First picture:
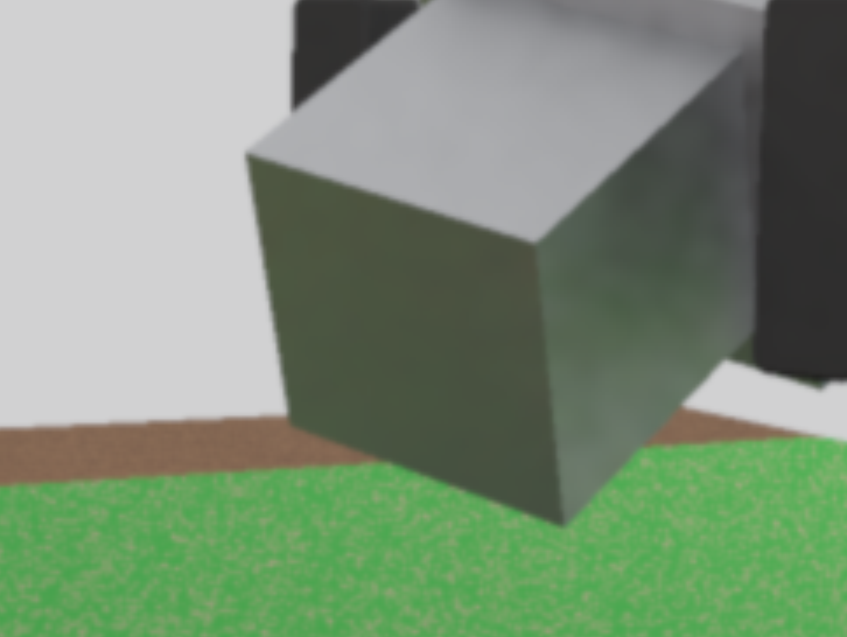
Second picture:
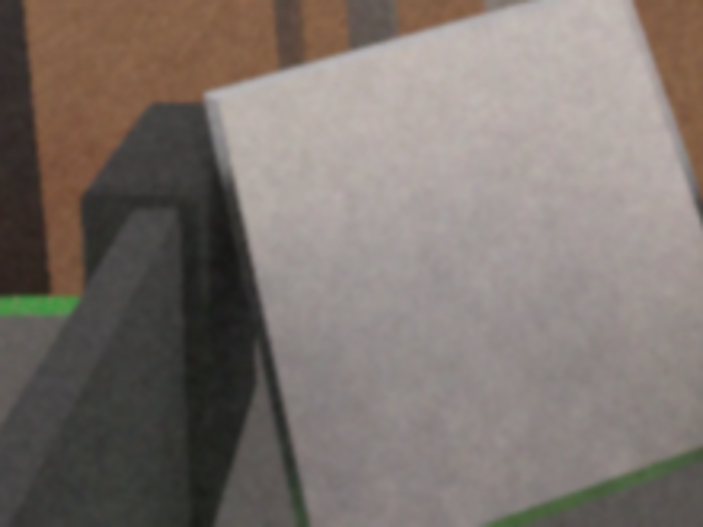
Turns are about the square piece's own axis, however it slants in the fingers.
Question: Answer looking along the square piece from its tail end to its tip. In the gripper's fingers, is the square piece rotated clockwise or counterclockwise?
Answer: counterclockwise
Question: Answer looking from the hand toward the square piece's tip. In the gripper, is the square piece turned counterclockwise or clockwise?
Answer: counterclockwise
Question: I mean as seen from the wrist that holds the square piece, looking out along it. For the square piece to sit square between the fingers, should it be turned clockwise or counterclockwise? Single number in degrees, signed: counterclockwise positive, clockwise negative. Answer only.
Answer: -16
